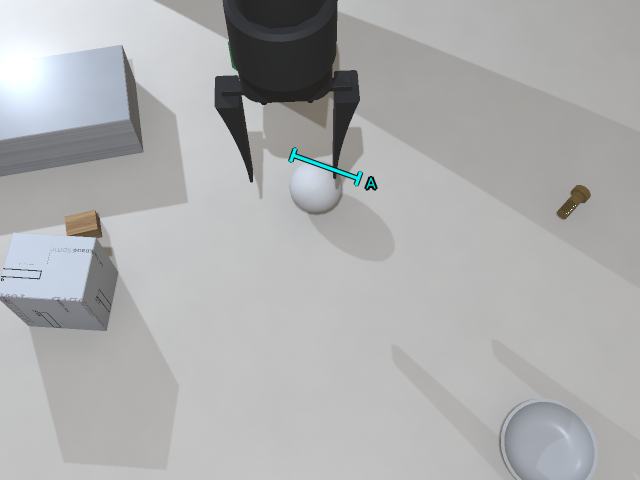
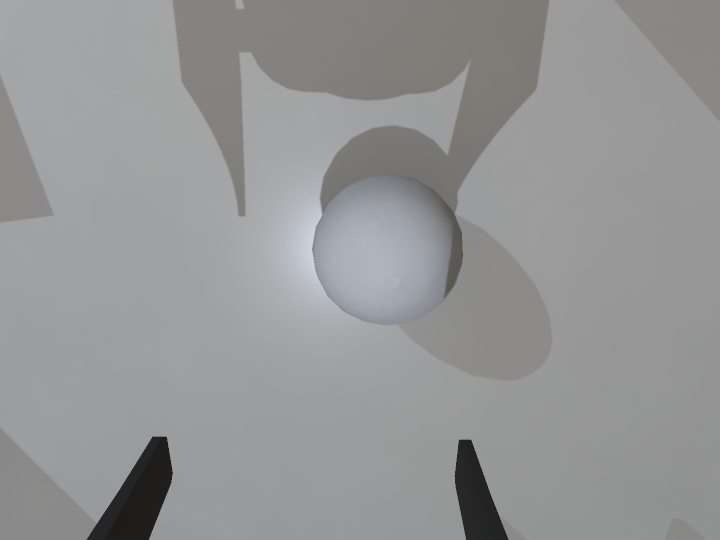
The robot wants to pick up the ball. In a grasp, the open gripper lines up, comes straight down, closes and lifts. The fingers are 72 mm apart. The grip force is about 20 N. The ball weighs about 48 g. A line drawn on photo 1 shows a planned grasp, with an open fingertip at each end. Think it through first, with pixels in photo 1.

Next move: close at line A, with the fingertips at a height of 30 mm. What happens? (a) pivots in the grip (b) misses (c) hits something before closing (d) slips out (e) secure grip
Open fingertips: [292, 155] and [358, 178]
Way in: clear.
The fingers overlap it by 18 mm from their tips.
They meet a corner or a slope.
That's too steep for friction to hold.
Answer: d
